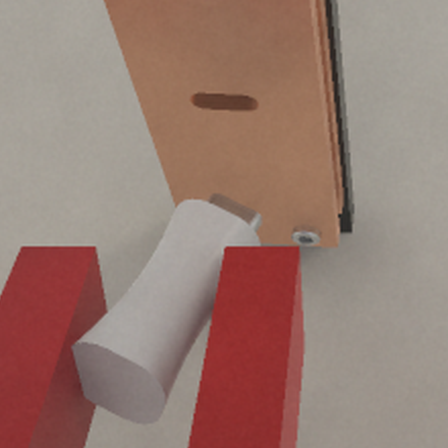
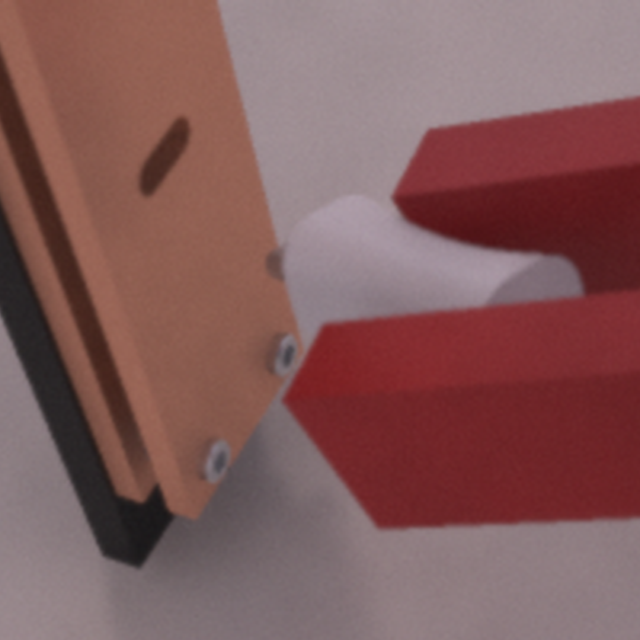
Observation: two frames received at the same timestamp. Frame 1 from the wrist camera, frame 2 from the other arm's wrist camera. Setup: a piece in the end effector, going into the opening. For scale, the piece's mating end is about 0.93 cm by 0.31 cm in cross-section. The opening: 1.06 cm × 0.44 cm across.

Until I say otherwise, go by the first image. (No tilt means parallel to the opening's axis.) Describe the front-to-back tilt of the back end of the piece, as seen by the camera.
Leaning toward the camera
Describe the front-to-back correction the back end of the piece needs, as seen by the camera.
Leaning away from the camera
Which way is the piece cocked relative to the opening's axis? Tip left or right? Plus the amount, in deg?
19.2° right
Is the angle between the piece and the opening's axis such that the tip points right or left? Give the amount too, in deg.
19.2° right
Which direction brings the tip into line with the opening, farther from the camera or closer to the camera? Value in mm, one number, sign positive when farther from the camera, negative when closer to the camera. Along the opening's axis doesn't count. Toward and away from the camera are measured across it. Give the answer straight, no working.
-10.8
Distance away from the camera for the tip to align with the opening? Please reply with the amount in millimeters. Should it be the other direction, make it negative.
-10.8
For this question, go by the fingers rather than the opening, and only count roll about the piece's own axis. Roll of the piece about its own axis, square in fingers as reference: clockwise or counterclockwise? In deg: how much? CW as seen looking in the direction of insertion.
16.7° clockwise
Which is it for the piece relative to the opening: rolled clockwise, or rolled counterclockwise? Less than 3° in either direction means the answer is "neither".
clockwise
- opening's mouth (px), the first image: (224, 102)
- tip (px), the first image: (236, 208)
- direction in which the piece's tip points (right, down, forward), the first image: [0.34, -0.59, 0.73]
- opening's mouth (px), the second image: (164, 156)
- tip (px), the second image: (296, 251)
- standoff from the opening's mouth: 12.1 mm
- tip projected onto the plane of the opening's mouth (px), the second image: (198, 221)
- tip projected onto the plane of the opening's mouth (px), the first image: (247, 143)
